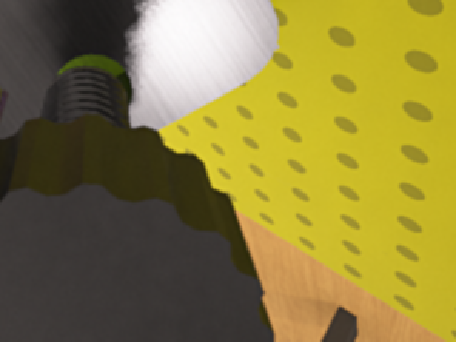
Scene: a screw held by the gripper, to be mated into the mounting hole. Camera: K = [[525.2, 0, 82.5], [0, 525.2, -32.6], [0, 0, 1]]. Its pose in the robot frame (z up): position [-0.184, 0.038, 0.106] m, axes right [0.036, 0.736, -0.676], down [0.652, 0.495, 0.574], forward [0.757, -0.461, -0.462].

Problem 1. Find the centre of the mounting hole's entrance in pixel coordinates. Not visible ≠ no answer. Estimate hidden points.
(93,91)
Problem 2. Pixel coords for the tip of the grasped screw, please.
(86,102)
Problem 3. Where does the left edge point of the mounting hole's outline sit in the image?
(53,90)
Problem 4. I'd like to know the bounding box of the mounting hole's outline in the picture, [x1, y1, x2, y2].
[53, 55, 132, 127]
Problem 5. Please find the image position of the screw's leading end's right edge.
(125,103)
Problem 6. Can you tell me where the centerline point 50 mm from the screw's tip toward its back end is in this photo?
(79,286)
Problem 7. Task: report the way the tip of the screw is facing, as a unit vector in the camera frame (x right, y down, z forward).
[0.03, -0.27, 0.96]
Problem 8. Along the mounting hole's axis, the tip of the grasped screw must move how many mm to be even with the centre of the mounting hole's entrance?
12.0 mm
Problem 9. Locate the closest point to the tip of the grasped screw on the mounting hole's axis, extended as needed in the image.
(92,117)
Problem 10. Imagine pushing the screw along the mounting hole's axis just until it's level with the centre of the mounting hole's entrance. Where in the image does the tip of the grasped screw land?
(87,78)
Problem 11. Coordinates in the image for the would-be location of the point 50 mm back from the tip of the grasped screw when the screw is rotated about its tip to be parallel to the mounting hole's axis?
(78,284)
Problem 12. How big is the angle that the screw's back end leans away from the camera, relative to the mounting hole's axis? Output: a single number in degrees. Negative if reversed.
0.4
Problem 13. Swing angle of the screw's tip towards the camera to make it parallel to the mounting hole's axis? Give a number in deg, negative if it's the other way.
-0.4
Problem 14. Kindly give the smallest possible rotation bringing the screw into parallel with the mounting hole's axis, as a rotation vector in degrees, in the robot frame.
[0, 0, 0]
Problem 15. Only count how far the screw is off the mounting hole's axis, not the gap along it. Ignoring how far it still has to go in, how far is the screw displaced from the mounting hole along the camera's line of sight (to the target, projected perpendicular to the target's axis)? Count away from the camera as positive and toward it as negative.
-3.7 mm
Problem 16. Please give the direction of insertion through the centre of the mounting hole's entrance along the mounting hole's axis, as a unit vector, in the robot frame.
[0.56, -0.55, -0.61]
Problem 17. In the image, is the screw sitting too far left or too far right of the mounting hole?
Left
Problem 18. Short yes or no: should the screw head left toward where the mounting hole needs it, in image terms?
No
